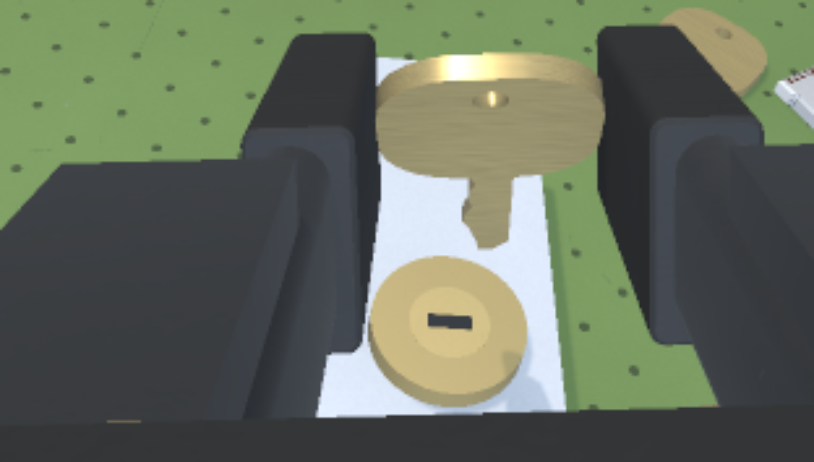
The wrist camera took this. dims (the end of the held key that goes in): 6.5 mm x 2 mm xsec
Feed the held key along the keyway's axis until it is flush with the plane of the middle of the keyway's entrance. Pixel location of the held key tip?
(461, 324)
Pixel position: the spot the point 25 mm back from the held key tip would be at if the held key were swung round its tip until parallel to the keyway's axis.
(518, 122)
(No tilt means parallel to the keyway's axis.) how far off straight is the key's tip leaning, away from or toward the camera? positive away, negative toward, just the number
+19°
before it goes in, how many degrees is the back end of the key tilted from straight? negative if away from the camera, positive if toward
+19°
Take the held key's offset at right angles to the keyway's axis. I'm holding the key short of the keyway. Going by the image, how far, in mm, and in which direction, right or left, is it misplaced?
1.8 mm, right
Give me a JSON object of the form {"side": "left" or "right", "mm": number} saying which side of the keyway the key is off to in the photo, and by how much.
{"side": "right", "mm": 1.8}
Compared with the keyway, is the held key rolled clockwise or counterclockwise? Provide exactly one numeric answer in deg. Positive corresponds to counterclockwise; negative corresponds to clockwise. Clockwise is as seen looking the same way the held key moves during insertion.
1
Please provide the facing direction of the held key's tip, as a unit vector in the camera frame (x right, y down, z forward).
[0.01, 0.54, 0.84]
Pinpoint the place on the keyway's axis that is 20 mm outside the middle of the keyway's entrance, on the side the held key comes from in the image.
(472, 240)
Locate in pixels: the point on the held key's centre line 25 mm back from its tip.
(487, 170)
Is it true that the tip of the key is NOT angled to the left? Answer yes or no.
yes
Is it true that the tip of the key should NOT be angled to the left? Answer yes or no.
no
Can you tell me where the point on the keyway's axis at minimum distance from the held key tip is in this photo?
(472, 239)
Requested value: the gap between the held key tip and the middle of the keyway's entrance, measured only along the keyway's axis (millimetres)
20.2
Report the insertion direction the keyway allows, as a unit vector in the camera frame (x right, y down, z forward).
[-0.16, 0.76, 0.63]
